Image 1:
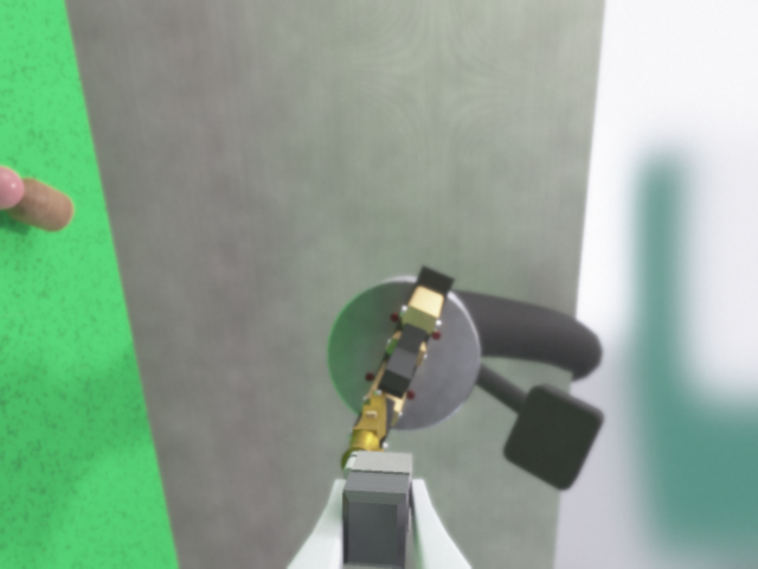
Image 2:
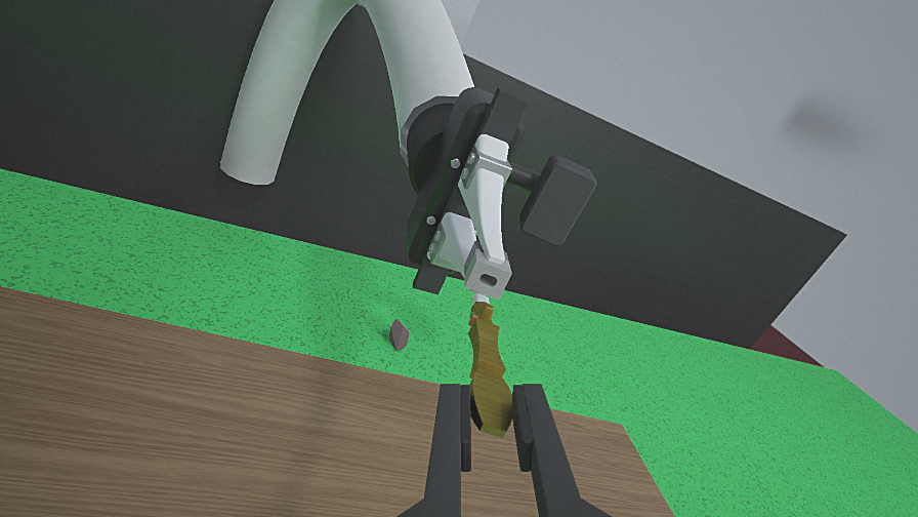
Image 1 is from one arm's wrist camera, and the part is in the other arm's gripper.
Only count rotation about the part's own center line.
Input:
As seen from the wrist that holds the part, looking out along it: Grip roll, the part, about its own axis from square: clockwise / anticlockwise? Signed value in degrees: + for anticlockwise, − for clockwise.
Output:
-22

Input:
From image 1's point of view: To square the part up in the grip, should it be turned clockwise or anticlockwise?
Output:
clockwise

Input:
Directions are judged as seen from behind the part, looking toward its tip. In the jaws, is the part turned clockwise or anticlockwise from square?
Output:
clockwise
